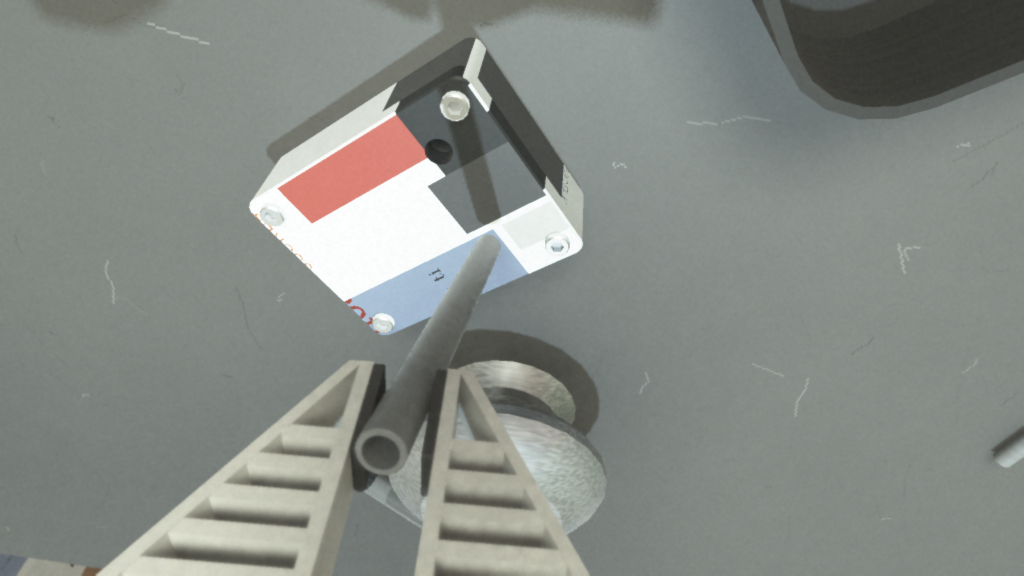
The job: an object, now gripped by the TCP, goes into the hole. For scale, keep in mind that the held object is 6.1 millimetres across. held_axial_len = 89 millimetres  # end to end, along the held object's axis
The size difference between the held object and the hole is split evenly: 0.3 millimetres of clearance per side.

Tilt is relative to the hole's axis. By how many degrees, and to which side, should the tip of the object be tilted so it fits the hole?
6.7° to the left

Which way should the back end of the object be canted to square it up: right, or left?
It should be canted right.

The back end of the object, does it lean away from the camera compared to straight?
No

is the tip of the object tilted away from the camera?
yes

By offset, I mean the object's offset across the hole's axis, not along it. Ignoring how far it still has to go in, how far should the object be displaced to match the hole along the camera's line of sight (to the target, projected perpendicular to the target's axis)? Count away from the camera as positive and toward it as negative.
-15 mm

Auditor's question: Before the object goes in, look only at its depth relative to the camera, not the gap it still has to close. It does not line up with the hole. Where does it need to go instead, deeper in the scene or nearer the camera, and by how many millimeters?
Nearer the camera, 15 mm
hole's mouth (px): [438, 152]
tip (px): [488, 246]
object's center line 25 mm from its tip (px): [471, 279]
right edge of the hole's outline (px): [453, 155]
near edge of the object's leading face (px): [492, 235]
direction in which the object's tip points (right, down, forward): [0.11, -0.32, 0.94]
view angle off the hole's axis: 32.0 degrees
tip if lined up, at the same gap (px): [431, 175]
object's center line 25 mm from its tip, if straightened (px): [474, 319]
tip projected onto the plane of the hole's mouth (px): [493, 222]
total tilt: 22.4 degrees
